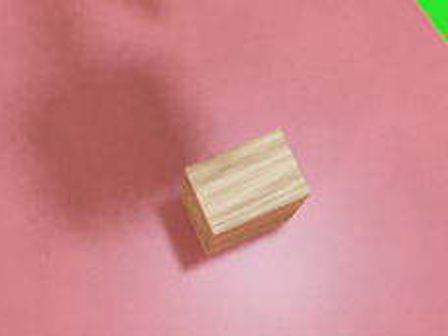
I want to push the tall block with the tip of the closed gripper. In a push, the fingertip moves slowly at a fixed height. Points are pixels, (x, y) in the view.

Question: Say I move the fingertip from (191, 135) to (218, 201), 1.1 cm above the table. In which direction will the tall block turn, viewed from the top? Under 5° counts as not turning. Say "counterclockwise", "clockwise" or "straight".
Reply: counterclockwise
